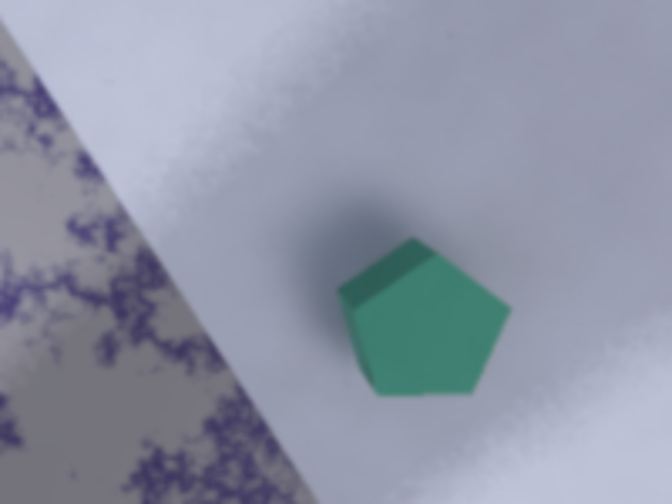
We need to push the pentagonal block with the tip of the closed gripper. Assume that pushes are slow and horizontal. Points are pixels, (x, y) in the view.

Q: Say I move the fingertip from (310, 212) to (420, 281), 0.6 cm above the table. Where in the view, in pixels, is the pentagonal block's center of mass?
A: (418, 321)

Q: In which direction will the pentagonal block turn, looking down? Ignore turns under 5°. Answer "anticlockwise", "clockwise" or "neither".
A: clockwise
